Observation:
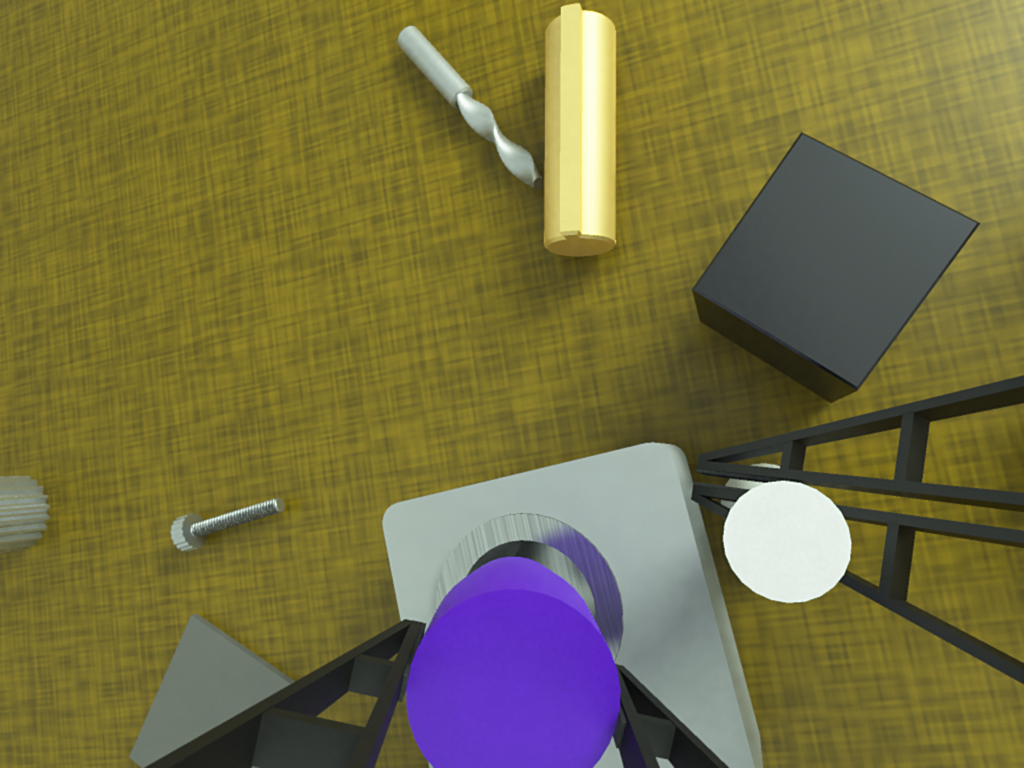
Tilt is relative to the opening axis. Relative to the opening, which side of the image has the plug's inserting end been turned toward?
Left
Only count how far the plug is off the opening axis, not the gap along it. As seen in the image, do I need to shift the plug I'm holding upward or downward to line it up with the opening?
downward
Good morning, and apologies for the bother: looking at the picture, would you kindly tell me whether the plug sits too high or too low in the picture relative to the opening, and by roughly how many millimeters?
Too high, by 2.1 mm
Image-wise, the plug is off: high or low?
High
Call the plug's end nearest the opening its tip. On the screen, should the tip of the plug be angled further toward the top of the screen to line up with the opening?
No
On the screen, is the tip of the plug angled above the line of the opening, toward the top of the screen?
Yes
